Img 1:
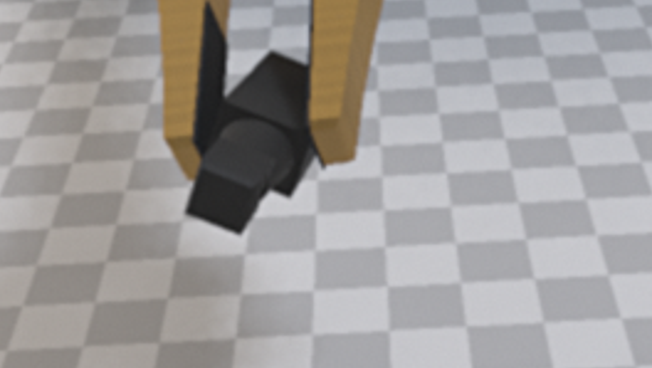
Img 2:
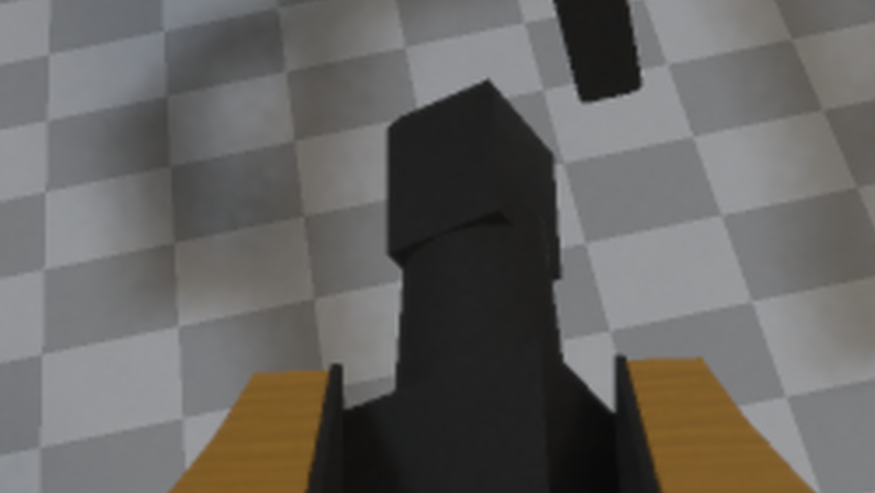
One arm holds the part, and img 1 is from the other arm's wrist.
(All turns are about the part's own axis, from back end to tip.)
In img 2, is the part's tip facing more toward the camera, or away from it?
Away
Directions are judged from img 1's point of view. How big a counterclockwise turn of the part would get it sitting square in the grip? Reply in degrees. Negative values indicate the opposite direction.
29
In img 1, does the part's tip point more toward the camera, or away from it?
Toward
